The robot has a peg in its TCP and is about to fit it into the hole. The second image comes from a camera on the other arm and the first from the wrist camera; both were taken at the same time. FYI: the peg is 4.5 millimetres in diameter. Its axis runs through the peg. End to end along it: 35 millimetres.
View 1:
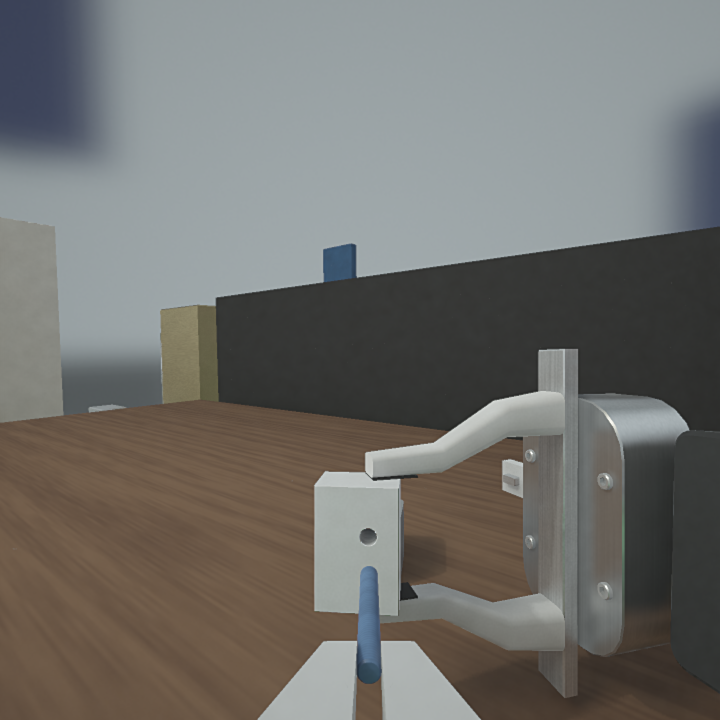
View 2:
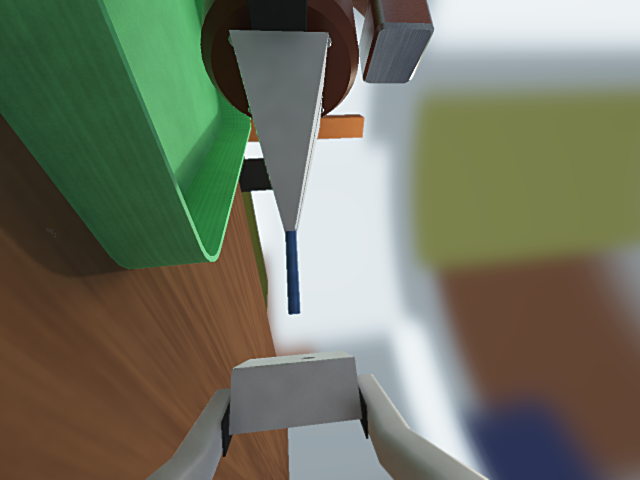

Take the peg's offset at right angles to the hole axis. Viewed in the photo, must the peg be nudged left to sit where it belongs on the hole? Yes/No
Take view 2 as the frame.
No

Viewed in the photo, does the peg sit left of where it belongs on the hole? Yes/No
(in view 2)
Yes

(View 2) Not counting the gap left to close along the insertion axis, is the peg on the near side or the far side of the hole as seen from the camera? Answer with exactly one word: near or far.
near

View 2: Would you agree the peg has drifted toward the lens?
Yes

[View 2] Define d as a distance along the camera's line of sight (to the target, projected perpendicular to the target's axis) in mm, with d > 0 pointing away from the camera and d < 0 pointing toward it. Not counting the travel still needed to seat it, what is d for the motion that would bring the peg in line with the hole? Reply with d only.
1.6

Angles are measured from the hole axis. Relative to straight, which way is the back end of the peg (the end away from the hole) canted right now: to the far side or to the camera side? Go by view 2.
Camera side

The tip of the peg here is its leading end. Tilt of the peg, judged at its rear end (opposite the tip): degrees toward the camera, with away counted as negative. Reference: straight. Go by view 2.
6°

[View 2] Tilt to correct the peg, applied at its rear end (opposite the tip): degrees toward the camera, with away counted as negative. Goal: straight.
-6°
